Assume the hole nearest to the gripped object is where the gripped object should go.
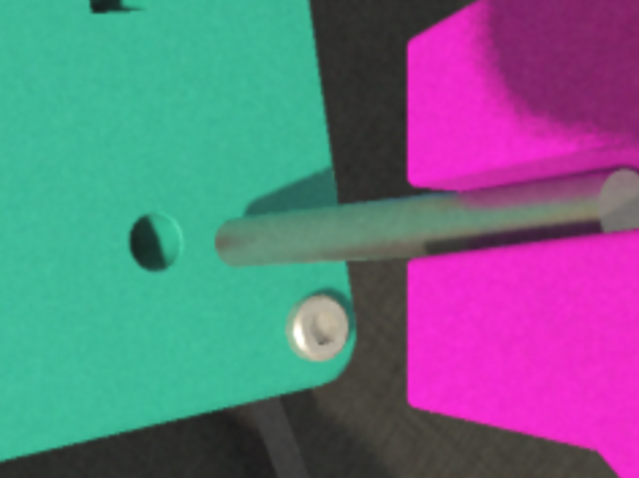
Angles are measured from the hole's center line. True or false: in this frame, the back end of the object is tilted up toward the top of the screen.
False

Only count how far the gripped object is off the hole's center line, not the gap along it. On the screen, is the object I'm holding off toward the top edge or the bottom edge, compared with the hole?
bottom

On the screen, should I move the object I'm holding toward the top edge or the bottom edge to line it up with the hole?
top

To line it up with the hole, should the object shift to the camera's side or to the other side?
the camera's side
